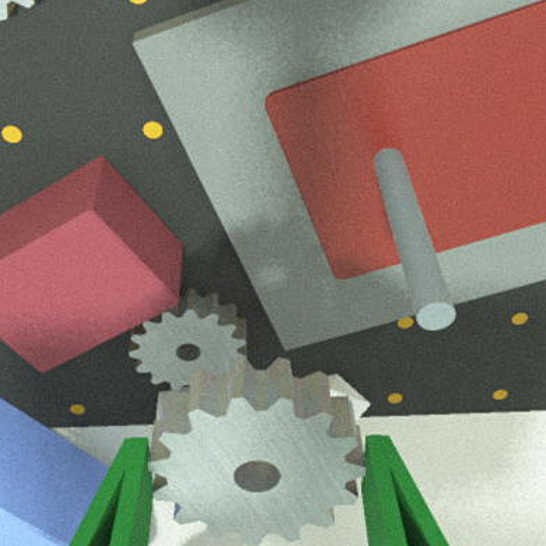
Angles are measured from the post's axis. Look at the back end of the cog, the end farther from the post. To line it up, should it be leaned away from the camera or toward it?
Away
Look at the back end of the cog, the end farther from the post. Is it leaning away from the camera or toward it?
Toward it
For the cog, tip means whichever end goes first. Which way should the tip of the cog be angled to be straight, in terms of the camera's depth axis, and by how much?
Toward the camera, 5.7°
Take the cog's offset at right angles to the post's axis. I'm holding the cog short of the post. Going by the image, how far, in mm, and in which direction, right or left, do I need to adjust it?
35 mm, right
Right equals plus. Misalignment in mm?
-35 mm
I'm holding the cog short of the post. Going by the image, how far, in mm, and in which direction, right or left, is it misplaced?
35 mm, left
